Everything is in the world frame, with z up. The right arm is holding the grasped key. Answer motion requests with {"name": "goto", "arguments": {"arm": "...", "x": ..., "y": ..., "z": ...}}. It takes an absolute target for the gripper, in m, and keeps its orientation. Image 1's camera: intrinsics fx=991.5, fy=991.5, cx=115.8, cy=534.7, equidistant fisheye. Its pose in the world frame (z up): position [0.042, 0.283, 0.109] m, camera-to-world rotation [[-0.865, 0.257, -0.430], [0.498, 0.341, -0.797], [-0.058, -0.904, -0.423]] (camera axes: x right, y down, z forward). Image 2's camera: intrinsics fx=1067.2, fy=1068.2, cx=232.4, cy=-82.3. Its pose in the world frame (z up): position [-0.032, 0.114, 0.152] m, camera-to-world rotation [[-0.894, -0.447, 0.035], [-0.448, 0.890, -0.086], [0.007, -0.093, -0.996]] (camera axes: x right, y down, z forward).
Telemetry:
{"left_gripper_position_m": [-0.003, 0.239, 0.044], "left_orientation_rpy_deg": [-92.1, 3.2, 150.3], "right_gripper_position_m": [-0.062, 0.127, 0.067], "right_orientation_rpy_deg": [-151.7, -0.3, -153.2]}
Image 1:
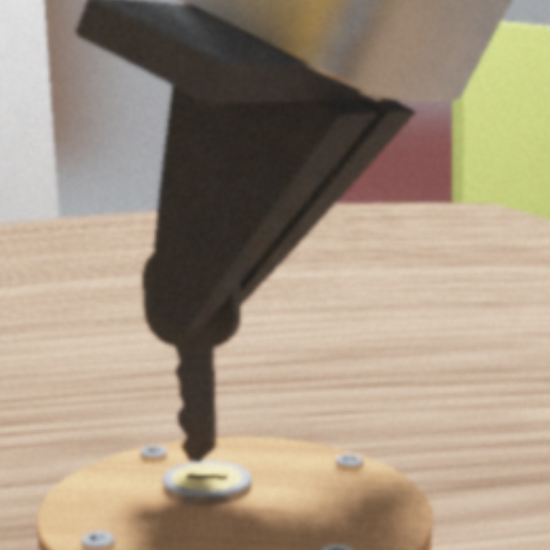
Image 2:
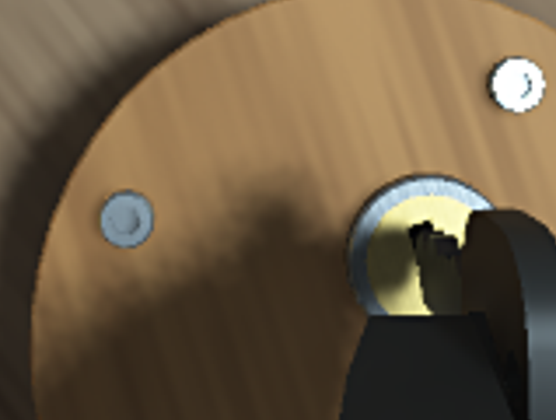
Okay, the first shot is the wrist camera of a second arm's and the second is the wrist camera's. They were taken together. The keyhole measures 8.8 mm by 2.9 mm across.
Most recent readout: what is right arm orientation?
[-151.7, -0.3, -153.2]
